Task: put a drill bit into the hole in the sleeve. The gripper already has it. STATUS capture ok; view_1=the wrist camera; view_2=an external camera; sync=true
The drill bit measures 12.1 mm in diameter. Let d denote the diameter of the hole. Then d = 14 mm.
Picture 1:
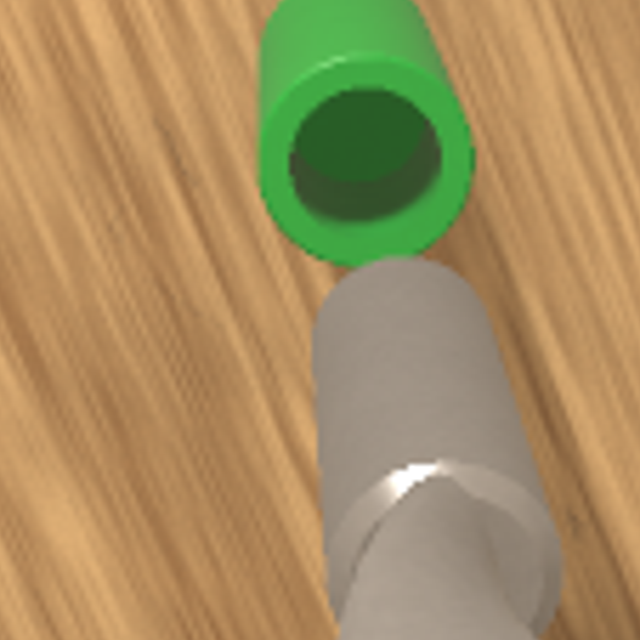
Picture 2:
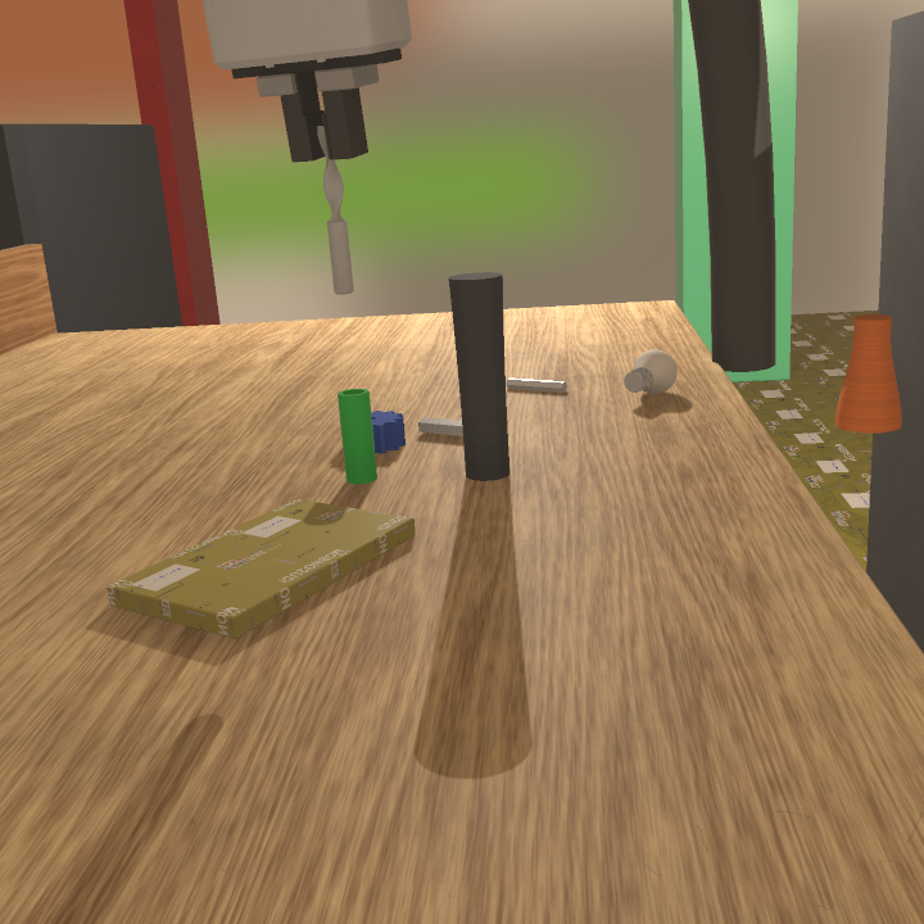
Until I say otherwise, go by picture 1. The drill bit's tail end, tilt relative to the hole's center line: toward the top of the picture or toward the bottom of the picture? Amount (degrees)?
0°

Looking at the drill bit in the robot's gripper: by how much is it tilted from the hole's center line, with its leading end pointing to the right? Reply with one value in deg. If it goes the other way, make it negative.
0
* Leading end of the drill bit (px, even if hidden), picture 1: (400, 339)
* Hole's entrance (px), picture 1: (365, 163)
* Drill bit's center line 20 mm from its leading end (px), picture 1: (418, 433)
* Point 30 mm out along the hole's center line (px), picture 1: (380, 240)
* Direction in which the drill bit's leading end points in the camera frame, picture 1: [0.01, -0.33, 0.94]
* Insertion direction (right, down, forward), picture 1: [0.01, -0.33, 0.95]
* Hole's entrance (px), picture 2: (353, 392)
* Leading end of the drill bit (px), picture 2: (344, 293)
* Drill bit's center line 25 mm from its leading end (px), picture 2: (340, 251)
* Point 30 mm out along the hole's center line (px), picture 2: (348, 344)
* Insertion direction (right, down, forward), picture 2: [0.07, 0.95, 0.29]
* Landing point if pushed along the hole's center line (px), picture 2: (353, 391)
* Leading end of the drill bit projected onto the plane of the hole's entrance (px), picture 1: (365, 155)

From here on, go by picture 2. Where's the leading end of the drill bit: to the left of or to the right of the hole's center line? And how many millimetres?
0.4 mm right
